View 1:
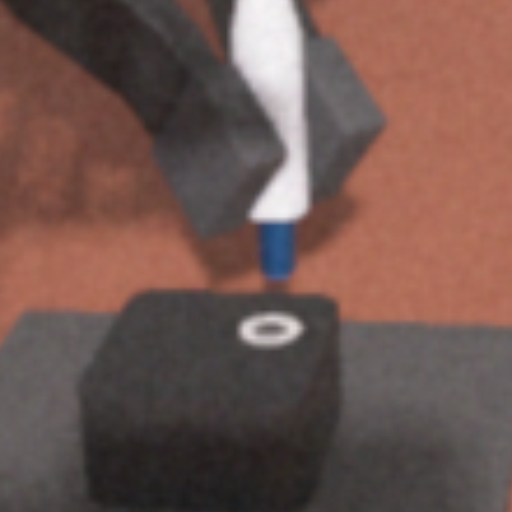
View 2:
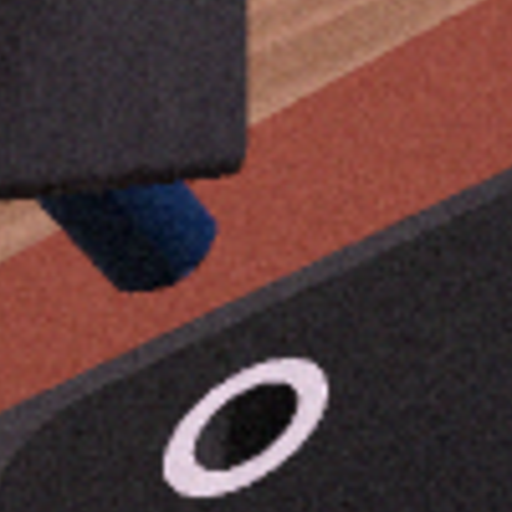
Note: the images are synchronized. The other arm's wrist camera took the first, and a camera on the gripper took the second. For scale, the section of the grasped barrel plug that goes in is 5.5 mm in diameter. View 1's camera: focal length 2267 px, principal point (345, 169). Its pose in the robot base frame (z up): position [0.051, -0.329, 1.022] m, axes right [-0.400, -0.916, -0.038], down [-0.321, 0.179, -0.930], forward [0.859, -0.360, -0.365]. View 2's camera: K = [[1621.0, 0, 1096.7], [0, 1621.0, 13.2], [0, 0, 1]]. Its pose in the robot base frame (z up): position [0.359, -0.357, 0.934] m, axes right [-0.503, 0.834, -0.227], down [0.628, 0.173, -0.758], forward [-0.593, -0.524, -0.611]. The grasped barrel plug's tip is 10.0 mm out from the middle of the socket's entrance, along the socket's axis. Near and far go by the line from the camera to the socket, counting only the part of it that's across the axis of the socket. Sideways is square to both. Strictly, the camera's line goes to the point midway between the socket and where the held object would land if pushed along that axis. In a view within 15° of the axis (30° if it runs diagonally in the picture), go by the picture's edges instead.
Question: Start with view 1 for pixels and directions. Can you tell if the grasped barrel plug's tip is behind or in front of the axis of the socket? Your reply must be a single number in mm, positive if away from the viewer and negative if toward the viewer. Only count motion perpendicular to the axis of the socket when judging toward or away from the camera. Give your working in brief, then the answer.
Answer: View 1: lower end at (278, 274), socket at (270, 329)
View 2: lower end at (173, 262), socket at (246, 425)
Let g be the gap along the axis, d the offset away from view 1's camera, and s the offset to the right in view 1
s ≈ 1.8 mm
In view 1 it looks 8.1 mm out along the axis: 0.9 g + 0.43 d = 8.1
In view 2 it looks 2.5 mm across the axis (right is positive): -0.98 d + 0.18 s = 2.5
Solving: g = 10.1 mm, d = -2.2 mm
=> -2.2

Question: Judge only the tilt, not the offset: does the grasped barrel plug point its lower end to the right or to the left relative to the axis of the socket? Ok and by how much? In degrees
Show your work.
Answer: Lower end at (278, 274)
30 mm back along its center line: (268, 85)
If it were straight, that would be at (268, 85)
The difference has a component of 0.0 px to the right
At about 6.91 px/mm, that's 0.0 / 6.91 = 0.0 mm
Its tail end leans asin(0.0 / 30) = 0° that way
=> 0 deg

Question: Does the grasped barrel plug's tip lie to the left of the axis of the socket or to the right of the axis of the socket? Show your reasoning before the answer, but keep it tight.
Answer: Lower end at (278, 274), socket at (270, 329)
Gap along the axis ≈ 10.0 mm
Pushed straight in, it lands at (282, 335)
Its miss has a component of 11.6 px to the right
Scale that way ≈ 6.6 px/mm
Offset = 11.6 / 6.6 = 1.8 mm
=> Right

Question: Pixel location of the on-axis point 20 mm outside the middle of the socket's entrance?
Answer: (263, 208)

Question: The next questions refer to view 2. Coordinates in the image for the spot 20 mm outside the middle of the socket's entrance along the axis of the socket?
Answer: (11, 167)

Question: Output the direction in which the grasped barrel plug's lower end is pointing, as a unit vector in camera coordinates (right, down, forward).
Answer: [0.23, 0.76, 0.61]

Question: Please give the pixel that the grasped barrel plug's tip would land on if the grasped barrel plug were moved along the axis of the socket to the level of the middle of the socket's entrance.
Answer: (277, 382)
